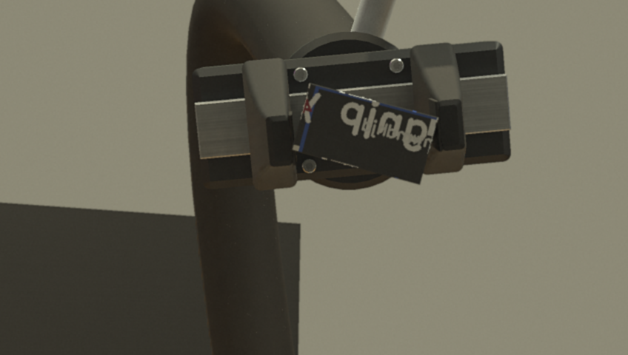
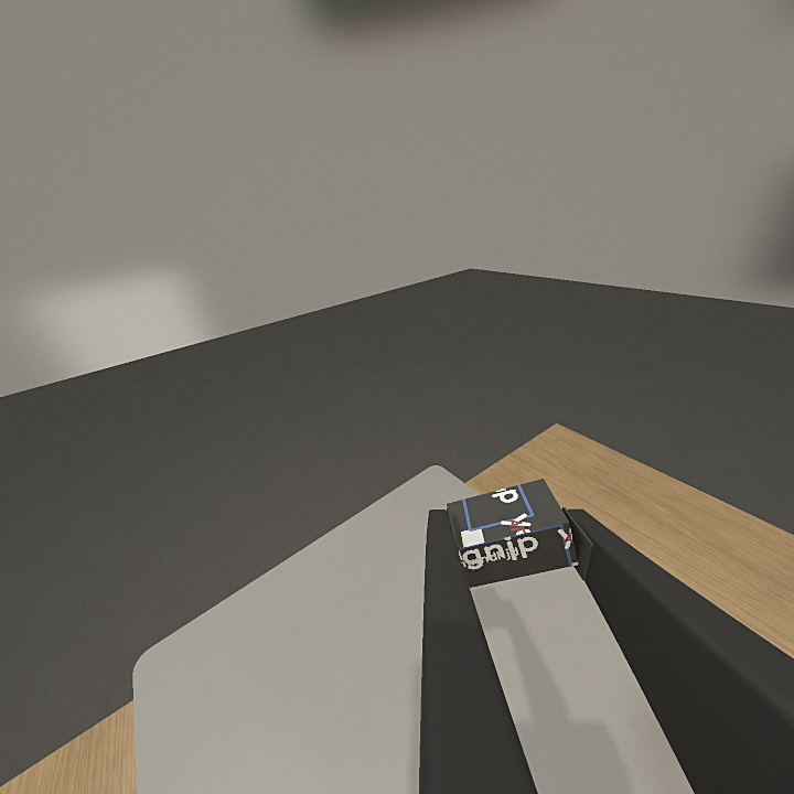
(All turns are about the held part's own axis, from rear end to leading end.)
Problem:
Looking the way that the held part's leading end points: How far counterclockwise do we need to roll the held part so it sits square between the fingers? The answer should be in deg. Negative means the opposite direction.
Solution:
-20
